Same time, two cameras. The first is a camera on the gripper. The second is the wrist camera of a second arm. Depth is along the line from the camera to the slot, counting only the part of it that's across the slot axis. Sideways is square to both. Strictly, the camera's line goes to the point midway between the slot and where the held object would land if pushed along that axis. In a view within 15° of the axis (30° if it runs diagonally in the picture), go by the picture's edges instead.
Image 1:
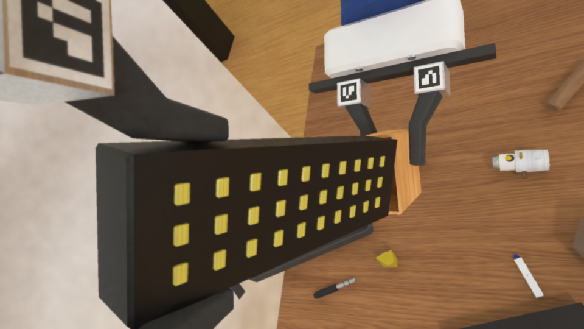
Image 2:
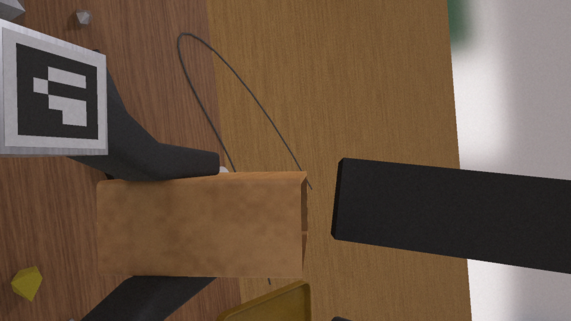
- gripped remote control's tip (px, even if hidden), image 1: [377, 174]
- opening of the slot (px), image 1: [377, 175]
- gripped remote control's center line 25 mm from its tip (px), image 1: [354, 180]
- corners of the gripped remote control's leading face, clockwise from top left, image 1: [367, 137], [396, 141], [387, 212], [360, 205]
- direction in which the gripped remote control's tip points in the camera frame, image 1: [0.65, -0.08, 0.76]
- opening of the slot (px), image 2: [305, 212]
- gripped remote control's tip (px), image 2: [335, 203]
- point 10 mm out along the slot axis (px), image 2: [339, 212]
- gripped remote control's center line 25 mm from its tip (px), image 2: [427, 214]
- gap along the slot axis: 8.9 mm
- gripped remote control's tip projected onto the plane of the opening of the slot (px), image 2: [304, 203]
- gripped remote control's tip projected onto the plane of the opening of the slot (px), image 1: [382, 171]
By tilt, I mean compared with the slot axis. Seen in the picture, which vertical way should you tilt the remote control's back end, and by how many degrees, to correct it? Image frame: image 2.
Up, 8°
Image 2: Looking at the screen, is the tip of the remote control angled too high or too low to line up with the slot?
Too high
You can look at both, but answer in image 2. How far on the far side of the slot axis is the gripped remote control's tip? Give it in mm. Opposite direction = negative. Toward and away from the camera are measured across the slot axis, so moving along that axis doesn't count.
-2.4
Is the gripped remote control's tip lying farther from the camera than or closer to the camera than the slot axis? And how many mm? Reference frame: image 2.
2.4 mm closer
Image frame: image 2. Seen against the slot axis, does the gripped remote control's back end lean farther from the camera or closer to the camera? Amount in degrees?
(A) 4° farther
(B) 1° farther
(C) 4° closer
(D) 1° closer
C
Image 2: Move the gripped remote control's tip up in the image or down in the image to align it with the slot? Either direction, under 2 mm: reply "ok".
down
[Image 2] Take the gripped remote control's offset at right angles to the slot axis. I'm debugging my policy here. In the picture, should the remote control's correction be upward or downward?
Downward
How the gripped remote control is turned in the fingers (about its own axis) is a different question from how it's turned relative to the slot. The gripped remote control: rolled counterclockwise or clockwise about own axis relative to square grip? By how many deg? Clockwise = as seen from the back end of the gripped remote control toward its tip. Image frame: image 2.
10° clockwise
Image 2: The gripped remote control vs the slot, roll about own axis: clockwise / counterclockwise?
clockwise
